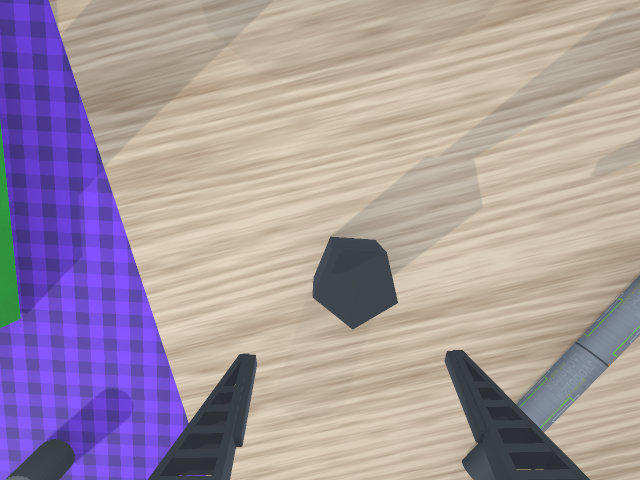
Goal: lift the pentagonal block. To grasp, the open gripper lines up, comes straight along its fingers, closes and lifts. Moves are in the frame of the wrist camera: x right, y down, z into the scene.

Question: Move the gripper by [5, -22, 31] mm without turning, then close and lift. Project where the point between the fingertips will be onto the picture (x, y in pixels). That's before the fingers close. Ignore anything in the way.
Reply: [357, 284]

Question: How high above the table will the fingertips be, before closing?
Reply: 20 mm

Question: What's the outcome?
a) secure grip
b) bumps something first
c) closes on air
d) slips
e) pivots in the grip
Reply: a
